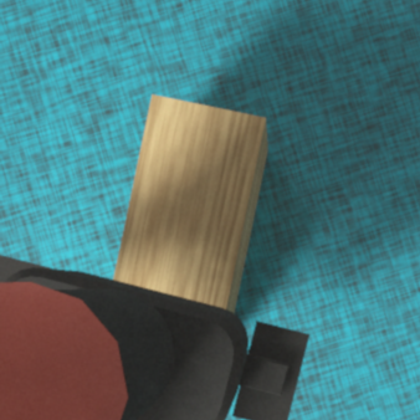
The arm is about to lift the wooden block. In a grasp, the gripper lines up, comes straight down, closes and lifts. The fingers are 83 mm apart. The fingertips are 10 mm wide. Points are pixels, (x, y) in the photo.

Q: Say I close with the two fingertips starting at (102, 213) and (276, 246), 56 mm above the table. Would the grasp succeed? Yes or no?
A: Yes
